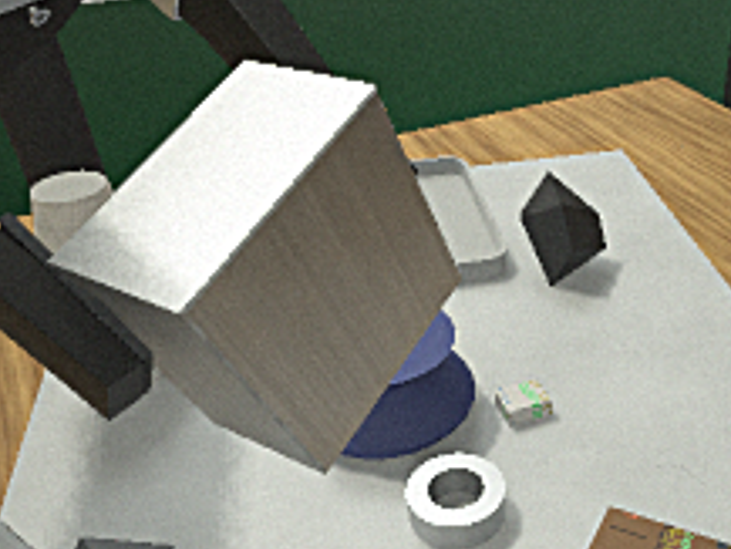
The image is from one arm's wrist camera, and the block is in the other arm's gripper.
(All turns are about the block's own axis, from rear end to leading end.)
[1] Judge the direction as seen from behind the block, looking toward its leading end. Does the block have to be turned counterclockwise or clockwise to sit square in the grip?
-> Counterclockwise

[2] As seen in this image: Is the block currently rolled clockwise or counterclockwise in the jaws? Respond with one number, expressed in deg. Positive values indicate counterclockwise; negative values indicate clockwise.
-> +15

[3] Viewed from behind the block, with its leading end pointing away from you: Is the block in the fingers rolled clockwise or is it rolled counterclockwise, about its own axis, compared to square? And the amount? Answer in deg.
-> Clockwise, 15°
